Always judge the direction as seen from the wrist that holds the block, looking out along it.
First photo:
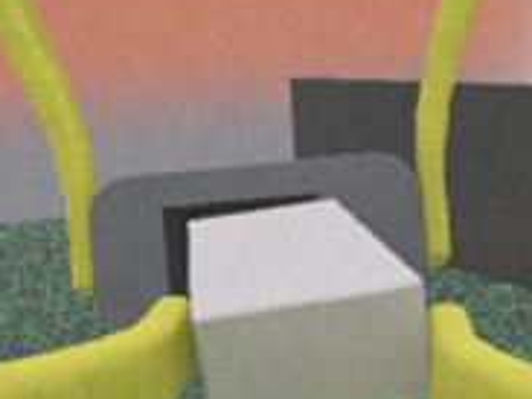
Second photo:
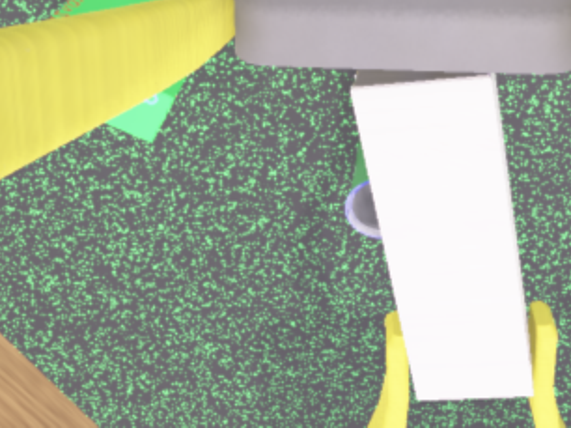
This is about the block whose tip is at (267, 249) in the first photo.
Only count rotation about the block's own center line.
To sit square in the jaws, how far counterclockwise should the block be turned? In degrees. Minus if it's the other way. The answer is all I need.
-9

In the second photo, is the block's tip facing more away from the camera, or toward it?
toward

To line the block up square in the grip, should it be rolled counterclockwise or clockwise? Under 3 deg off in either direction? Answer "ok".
clockwise
